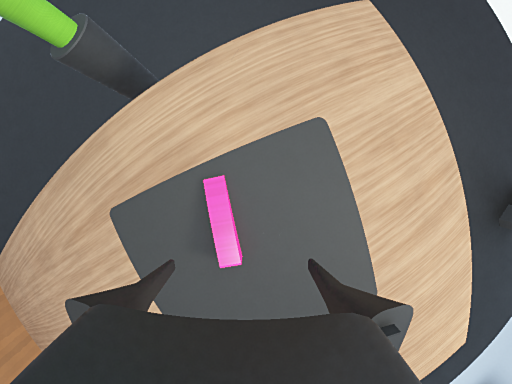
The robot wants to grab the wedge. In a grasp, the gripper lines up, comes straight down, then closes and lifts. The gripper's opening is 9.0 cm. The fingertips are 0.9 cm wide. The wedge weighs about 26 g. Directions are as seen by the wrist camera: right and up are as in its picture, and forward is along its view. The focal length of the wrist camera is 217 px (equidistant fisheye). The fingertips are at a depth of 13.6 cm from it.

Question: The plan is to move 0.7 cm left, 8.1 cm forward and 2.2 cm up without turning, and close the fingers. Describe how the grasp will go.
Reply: The fingers miss it, and close on air.
